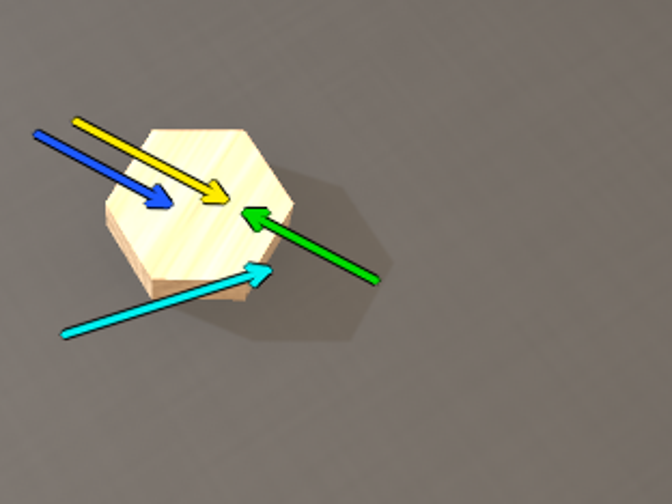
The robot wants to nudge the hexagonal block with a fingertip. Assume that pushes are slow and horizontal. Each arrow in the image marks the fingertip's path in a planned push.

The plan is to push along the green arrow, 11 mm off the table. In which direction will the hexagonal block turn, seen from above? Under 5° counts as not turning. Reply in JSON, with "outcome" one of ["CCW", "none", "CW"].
{"outcome": "CCW"}
